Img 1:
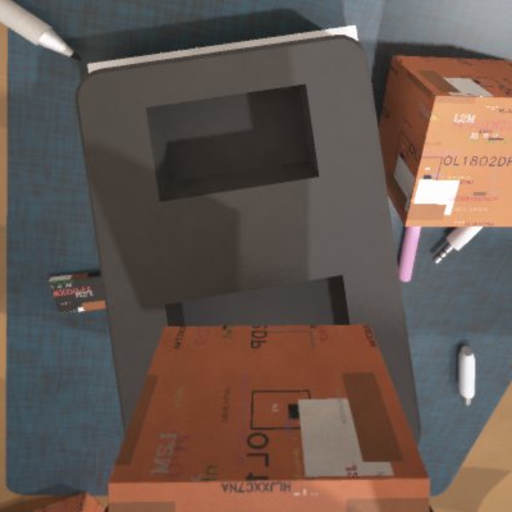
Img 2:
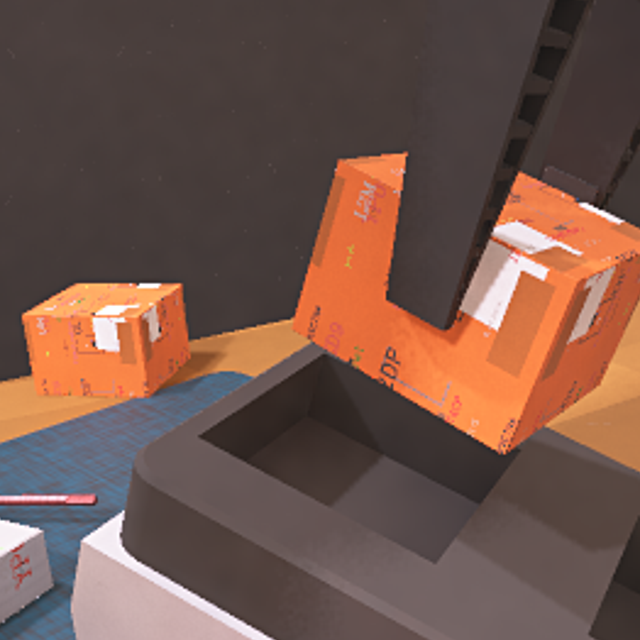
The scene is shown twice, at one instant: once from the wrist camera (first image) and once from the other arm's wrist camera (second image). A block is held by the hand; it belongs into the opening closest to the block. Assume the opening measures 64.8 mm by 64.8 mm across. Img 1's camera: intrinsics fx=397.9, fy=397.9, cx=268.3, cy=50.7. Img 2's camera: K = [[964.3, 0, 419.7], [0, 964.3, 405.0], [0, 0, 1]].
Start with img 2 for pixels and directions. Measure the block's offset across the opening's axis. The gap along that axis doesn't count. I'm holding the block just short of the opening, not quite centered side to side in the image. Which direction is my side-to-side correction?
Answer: Leftward.

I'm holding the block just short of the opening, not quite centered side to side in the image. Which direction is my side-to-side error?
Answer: Rightward.

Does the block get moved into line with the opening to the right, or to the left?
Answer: left

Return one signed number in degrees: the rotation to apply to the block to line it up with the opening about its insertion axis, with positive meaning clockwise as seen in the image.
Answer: -8

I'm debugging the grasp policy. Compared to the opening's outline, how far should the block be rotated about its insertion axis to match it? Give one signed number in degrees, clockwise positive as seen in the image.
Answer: -8°

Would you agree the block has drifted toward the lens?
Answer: Yes
